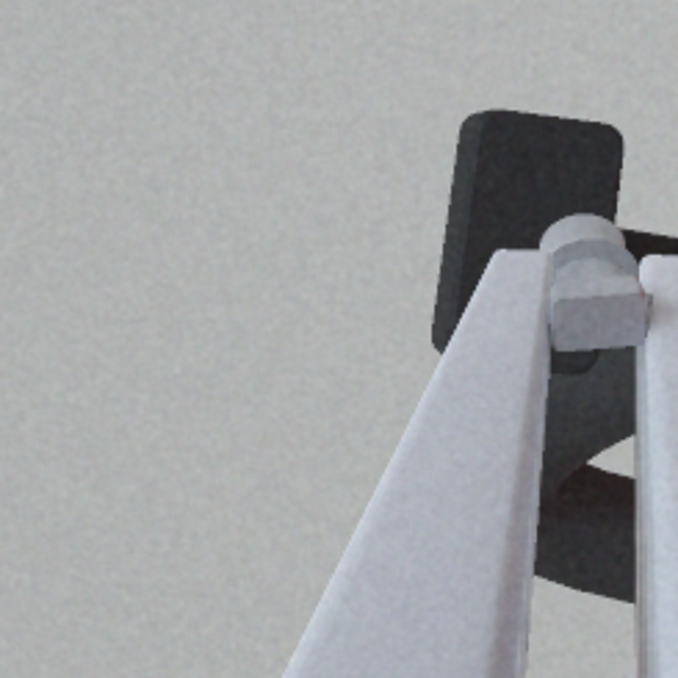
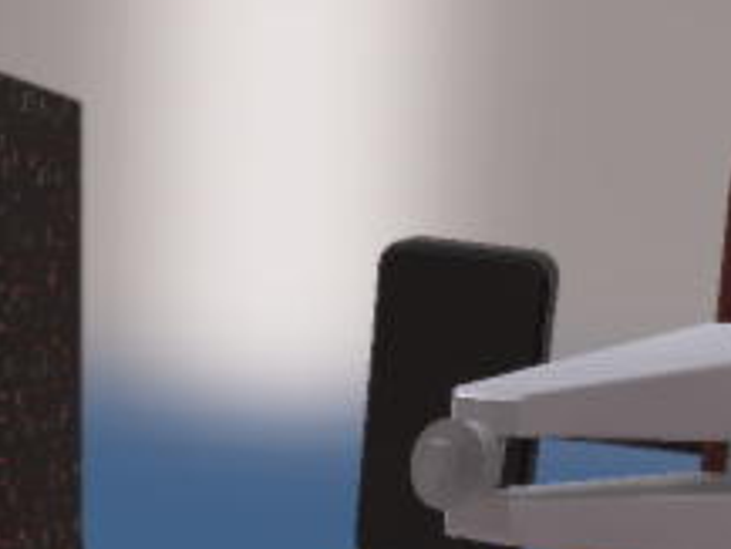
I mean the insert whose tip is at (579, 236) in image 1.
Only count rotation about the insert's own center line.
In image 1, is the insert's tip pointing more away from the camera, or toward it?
Away
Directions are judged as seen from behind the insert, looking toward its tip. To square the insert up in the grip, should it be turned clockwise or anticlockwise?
Clockwise
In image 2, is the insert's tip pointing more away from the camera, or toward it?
Toward
